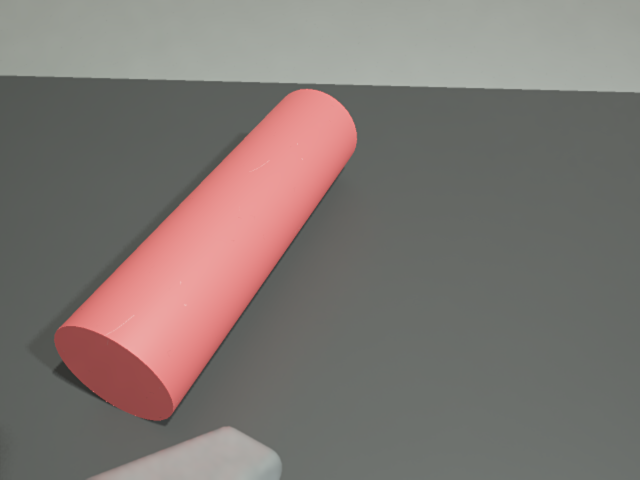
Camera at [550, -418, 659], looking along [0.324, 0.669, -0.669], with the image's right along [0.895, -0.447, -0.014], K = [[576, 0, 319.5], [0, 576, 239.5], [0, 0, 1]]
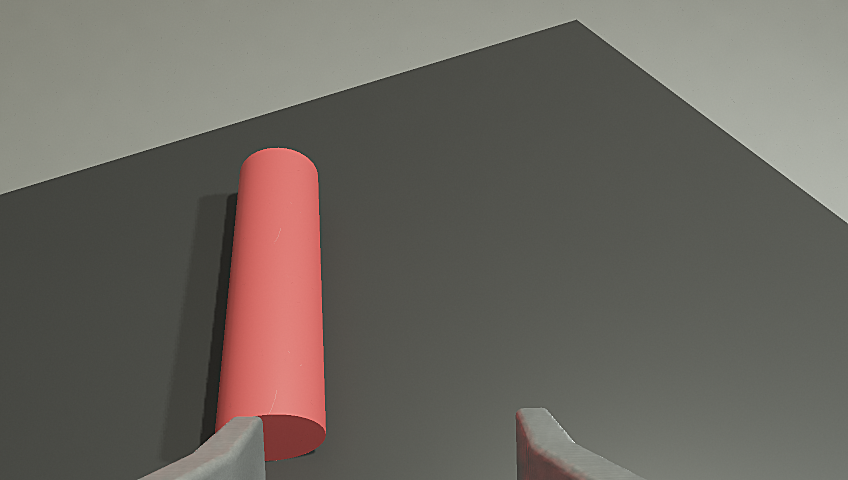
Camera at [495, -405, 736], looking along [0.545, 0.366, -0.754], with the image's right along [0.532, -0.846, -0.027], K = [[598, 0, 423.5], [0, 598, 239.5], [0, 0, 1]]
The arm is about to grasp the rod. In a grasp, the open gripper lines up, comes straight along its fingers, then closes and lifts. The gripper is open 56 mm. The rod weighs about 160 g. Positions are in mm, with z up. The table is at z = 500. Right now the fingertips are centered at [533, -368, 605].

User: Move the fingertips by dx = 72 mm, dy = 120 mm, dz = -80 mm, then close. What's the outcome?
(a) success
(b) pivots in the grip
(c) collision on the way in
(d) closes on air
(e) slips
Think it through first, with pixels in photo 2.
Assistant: Open fingertips: [214, 257] and [335, 253]
Their height above the table: 24 mm
Way in: clear.
The fingers overlap it by 32 mm from their tips.
Width at the pads: 40 mm
Once gripped, the pads press on it about 10° from head-on.
Weight: about 160 g
Center of mass: [276, 285]
The pads can hold that.
Answer: a

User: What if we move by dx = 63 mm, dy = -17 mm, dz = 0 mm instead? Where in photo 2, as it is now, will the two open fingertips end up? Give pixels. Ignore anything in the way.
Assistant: [468, 292] and [676, 285]

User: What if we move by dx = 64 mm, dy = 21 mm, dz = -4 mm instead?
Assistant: [362, 244] and [549, 238]

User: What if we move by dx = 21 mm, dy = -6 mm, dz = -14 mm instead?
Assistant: [350, 422] and [570, 416]

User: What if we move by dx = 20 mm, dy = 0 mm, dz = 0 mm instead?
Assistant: [320, 387] and [553, 380]

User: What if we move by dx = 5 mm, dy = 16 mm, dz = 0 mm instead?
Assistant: [227, 402] and [463, 395]
